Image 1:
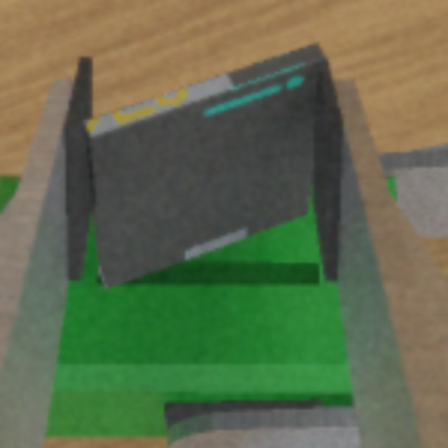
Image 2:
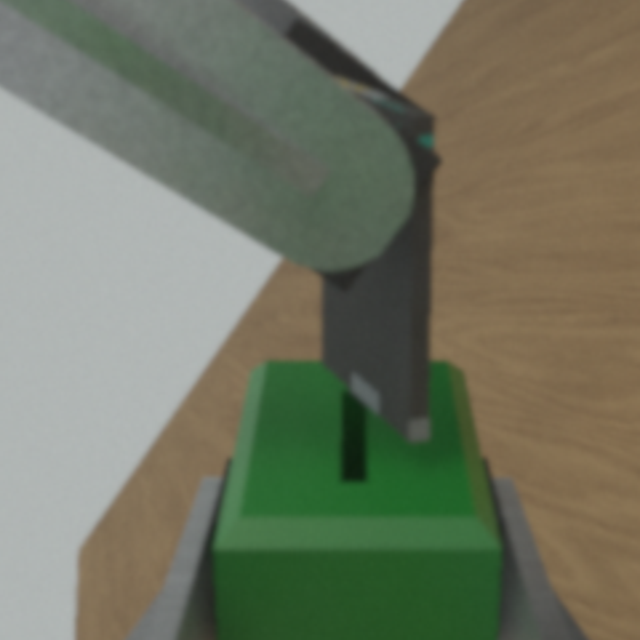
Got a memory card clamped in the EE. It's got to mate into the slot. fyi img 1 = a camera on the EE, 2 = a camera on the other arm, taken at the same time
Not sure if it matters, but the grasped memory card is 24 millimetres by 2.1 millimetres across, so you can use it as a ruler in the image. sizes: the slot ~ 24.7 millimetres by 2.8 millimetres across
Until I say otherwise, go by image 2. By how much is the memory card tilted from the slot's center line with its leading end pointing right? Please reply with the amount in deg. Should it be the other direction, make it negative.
0
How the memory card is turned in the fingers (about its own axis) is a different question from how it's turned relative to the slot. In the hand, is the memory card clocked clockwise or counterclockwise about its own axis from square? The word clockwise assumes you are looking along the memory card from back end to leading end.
Counterclockwise
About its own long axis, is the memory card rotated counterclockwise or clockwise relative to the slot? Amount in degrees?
22 deg counterclockwise
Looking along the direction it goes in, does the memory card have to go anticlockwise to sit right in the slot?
No
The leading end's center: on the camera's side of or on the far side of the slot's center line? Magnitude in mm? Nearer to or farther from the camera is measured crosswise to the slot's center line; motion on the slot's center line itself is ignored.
0.5 mm to the far side
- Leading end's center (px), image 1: [204, 244]
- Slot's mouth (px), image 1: [208, 273]
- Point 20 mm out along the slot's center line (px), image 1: [209, 186]
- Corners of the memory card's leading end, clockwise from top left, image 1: [99, 273], [300, 200], [307, 215], [105, 289]
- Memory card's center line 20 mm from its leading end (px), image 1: [205, 153]
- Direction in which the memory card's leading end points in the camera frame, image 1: [-0.01, 0.61, 0.79]
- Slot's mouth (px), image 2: [354, 432]
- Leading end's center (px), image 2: [371, 400]
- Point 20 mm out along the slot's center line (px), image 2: [354, 250]
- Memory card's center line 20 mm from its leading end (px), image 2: [372, 214]
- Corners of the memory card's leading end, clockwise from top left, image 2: [321, 365], [338, 362], [428, 440], [409, 443]
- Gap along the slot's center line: 3.5 mm
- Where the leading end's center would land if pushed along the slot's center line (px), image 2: [371, 431]
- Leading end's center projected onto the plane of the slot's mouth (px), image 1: [204, 258]
